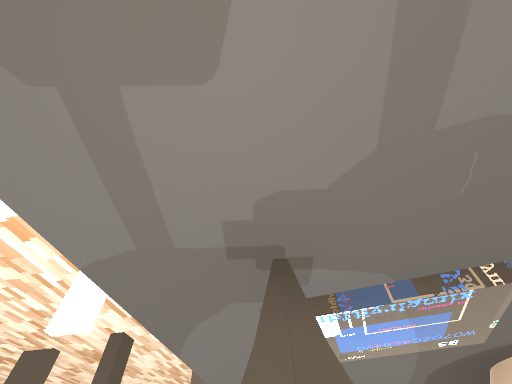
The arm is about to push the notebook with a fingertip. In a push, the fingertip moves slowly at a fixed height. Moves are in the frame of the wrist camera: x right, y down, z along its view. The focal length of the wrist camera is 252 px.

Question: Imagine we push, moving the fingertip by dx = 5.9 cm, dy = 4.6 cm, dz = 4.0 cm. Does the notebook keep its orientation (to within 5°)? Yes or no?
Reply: Yes

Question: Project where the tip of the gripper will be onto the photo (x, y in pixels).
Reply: (369, 319)

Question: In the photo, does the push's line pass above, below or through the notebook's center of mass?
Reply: Through it

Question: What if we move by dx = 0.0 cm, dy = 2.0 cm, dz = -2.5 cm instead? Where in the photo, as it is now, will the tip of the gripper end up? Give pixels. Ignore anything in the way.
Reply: (286, 337)
